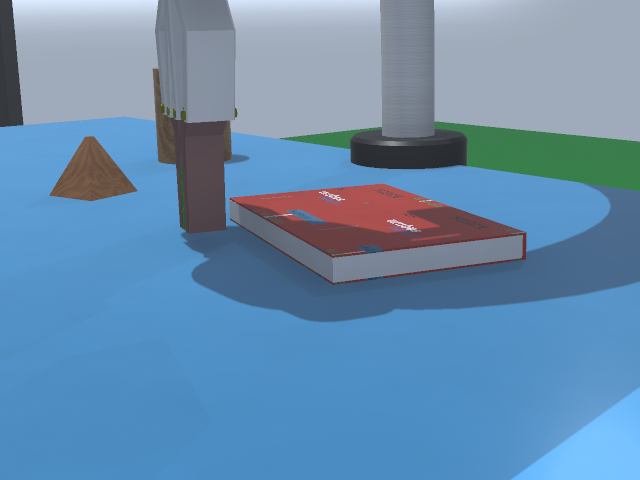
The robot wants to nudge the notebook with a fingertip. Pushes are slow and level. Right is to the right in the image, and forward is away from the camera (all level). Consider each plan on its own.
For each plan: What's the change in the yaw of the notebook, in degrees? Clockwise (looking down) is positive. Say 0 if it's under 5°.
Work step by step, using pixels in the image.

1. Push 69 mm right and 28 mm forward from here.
Center of mass: (362, 225)
Path: (202, 228) to (340, 214)
Looking along the push, its line passes 25 mm left of the center of mass.
Pushing on the left turns it clockwise.
Answer: 21

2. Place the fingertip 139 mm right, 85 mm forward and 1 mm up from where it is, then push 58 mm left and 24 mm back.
Center of mass: (362, 225)
Path: (458, 191) to (360, 200)
Looking along the push, its line passes 51 mm right of the center of mass.
Pushing on the right turns it counterclockwise.
Answer: -17

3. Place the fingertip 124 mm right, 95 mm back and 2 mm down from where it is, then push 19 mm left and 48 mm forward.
Center of mass: (362, 225)
Path: (485, 277) to (423, 250)
Looking along the push, its line passes 3 mm right of the center of mass.
That leaves almost no lever to turn it.
Answer: 0

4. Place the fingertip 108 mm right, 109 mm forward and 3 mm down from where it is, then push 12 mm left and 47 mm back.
Center of mass: (362, 225)
Path: (401, 191) to (387, 206)
Looking along the push, its line passes 2 mm left of the center of mass.
The fingertip meets that side 54° from head-on, so it slides along it, and the force ends up right of the center of mass.
That turns it counterclockwise.
Answer: -10

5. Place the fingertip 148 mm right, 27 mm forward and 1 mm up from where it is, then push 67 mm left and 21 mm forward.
Center of mass: (362, 225)
Path: (490, 210) to (360, 204)
Looking along the push, its line passes 41 mm right of the center of mass.
Pushing on the right turns it counterclockwise.
Answer: -25

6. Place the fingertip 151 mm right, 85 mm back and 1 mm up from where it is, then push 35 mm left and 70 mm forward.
Center of mass: (362, 225)
Path: (547, 263) to (440, 228)
Looking along the push, its line passes 24 mm right of the center of mass.
Pushing on the right turns it counterclockwise.
Answer: -8
